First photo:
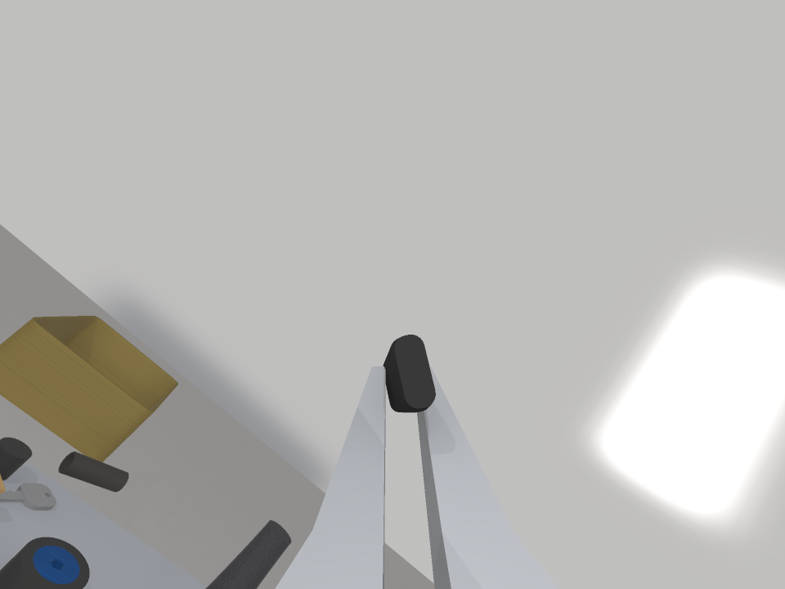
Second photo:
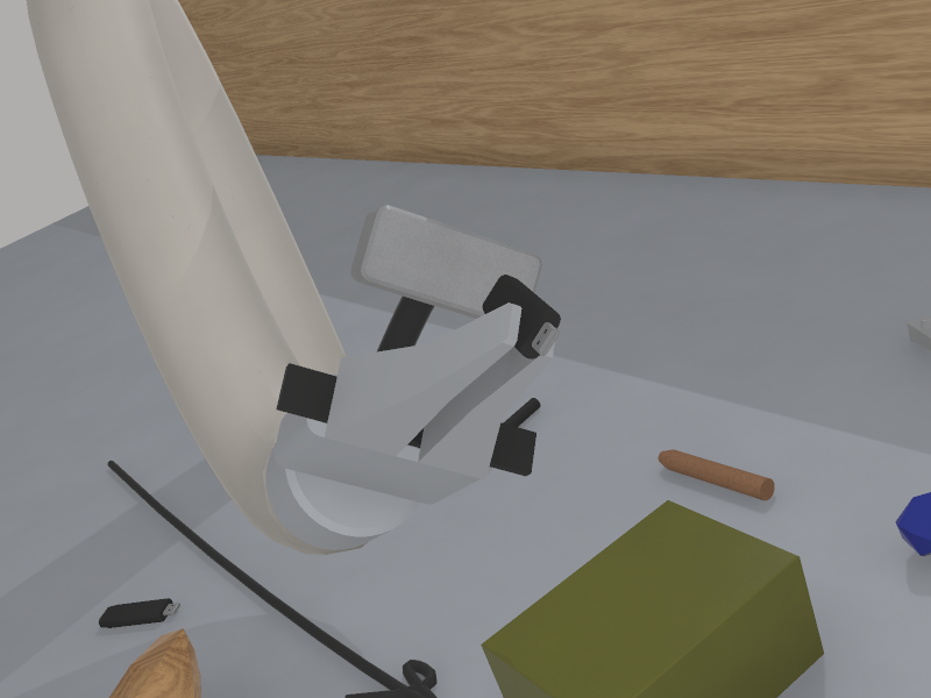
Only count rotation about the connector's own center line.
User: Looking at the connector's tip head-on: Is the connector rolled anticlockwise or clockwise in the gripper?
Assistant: Clockwise
